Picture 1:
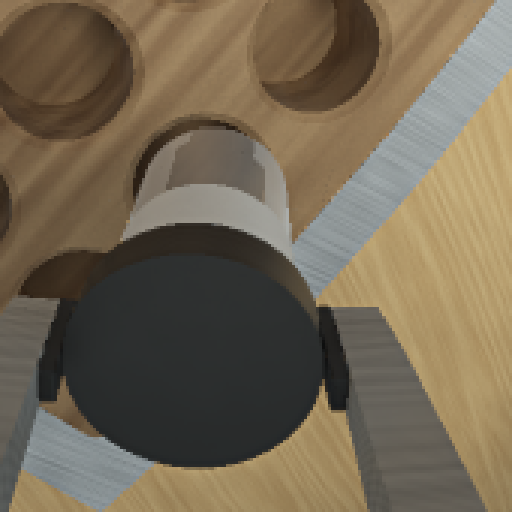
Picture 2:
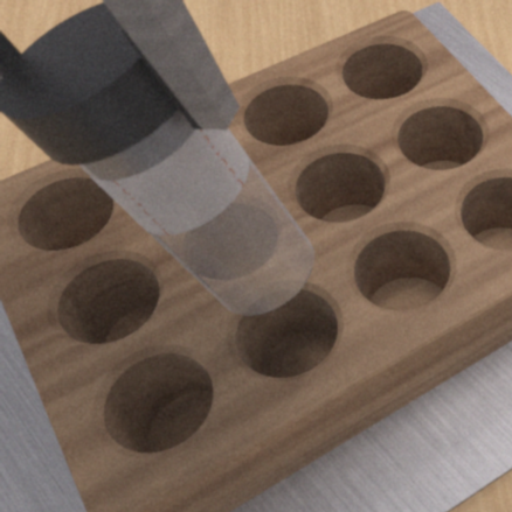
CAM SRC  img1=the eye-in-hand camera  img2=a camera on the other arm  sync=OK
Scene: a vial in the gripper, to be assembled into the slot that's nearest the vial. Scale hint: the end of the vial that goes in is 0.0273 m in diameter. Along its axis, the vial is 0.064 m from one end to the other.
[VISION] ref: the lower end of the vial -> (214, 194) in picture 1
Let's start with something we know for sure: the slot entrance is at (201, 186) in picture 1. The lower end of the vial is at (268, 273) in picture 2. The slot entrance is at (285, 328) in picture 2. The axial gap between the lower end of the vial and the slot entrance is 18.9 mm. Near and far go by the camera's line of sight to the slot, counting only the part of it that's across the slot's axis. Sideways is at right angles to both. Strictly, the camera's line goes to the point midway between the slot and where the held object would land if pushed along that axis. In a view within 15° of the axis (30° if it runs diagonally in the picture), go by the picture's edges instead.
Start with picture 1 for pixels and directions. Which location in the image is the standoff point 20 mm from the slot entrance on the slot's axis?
(225, 222)
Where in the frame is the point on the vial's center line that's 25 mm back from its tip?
(207, 246)
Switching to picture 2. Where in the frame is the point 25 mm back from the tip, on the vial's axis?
(210, 207)
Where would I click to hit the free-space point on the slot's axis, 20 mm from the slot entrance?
(265, 291)
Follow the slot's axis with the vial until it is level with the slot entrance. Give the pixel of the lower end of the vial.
(286, 310)
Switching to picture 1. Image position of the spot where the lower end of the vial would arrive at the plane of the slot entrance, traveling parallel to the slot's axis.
(192, 162)
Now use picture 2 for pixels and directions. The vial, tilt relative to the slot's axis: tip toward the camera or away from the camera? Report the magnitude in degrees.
12° toward
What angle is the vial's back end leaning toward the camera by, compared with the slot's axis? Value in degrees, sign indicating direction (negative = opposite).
-12
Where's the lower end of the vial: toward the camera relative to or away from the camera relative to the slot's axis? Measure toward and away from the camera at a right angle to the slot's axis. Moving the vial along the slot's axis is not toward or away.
away
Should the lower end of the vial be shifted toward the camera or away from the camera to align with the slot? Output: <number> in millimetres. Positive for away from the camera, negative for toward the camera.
-5
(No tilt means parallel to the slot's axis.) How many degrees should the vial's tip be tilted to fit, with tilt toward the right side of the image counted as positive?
-11°
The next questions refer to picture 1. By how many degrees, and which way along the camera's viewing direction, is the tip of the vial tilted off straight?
9° away from the camera
